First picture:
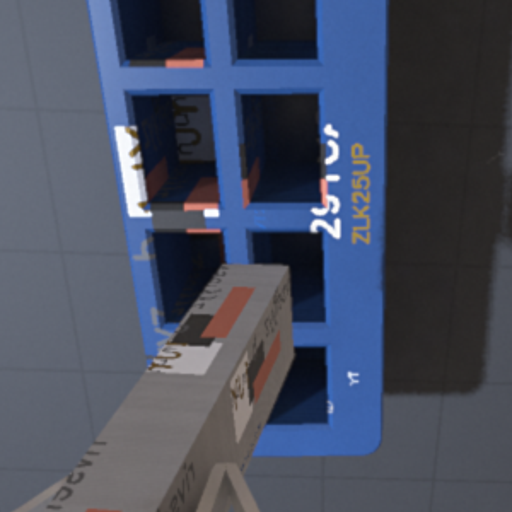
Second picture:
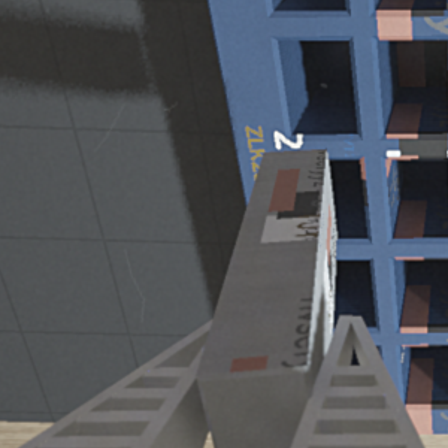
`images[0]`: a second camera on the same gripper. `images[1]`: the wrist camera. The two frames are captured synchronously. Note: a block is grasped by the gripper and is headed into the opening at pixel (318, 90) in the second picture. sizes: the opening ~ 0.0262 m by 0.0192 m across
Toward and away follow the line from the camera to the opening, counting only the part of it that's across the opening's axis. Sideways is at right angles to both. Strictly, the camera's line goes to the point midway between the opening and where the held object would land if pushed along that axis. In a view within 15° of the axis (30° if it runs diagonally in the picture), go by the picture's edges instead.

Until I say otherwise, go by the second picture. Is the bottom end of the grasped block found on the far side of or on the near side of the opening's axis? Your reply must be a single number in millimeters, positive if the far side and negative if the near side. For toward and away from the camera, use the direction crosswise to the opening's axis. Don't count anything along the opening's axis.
7.2
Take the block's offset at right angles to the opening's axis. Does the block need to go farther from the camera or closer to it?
Closer to the camera, by 7.2 mm.
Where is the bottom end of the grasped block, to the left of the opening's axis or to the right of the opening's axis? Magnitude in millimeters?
right, 7.7 mm
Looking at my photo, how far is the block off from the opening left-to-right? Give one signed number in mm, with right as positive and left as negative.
+7.7 mm
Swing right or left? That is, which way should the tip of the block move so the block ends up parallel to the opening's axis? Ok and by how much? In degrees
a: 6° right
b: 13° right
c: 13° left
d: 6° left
a
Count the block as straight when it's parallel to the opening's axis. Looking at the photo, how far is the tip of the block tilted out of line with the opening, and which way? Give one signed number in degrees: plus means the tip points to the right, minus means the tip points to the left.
-6°
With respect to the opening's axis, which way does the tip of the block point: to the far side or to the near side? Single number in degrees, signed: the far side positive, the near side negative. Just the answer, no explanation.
6
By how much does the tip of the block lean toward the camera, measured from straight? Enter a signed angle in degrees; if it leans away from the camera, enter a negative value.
-6°
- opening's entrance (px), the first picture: (289, 280)
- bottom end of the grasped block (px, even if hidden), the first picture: (260, 309)
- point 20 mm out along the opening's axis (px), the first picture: (284, 308)
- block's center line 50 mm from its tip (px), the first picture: (191, 434)
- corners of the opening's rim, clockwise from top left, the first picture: (250, 232), (323, 232), (325, 324), (258, 325)
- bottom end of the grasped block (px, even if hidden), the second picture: (301, 193)
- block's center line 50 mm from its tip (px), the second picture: (285, 300)
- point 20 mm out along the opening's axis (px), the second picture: (304, 114)
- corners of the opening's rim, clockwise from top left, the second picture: (276, 41), (348, 41), (357, 136), (290, 136)
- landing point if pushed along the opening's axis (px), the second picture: (332, 126)
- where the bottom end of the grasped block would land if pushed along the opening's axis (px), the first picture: (277, 243)
